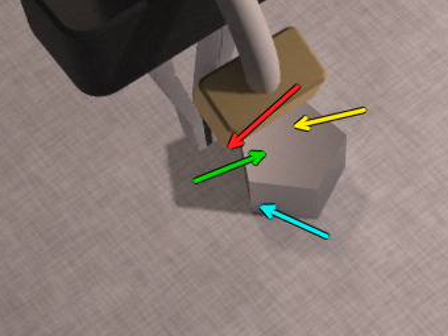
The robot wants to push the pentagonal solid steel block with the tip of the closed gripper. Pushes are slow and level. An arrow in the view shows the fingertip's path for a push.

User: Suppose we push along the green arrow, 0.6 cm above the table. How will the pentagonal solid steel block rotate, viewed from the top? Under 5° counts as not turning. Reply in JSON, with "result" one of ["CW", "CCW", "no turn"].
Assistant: {"result": "CW"}
